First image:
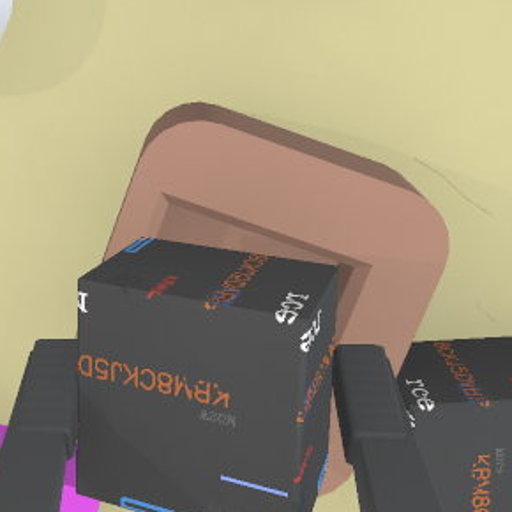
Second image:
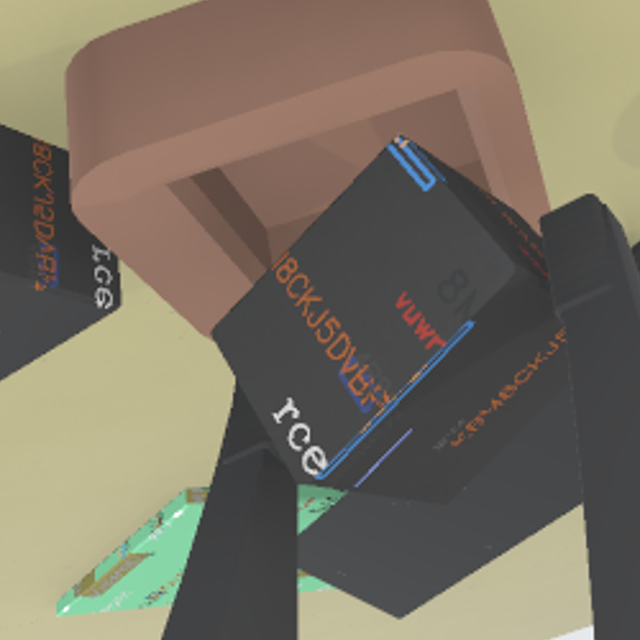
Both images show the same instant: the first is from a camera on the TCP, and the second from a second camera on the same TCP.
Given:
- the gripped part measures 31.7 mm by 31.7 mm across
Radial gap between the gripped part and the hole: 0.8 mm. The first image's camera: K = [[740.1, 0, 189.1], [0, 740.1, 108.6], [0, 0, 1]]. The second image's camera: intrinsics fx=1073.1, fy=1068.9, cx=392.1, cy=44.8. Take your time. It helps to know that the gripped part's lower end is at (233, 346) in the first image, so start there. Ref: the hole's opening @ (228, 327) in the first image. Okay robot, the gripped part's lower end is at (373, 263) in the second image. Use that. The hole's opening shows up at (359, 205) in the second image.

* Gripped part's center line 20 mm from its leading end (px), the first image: (187, 407)
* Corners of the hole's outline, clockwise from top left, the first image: (168, 206), (356, 271), (285, 441), (103, 382)
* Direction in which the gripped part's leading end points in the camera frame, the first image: [0.36, -0.11, 0.92]
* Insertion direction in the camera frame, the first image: [0.00, -0.18, 0.98]
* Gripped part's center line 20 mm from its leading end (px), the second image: (465, 386)
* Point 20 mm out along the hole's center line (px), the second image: (393, 351)
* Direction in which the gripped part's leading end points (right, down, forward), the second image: [-0.53, -0.56, 0.64]
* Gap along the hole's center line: 8.0 mm
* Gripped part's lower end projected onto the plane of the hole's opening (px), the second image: (360, 209)
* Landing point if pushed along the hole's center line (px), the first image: (230, 322)
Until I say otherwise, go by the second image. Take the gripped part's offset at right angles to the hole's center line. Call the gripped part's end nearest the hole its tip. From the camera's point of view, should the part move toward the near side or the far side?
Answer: Toward the near side.
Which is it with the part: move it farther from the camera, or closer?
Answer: Move it closer to the camera, 1.0 mm.
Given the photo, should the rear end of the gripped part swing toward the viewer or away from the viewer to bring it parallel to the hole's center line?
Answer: Away
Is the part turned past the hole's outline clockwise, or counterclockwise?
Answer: counterclockwise
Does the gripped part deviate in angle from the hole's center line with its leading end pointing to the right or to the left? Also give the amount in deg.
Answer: Left, 20°
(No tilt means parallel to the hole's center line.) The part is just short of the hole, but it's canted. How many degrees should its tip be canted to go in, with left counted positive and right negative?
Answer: -20°
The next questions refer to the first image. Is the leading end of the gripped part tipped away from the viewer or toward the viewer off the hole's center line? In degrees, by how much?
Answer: Away, 6°
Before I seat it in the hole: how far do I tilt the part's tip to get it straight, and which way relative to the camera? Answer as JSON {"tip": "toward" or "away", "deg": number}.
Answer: {"tip": "toward", "deg": 6}
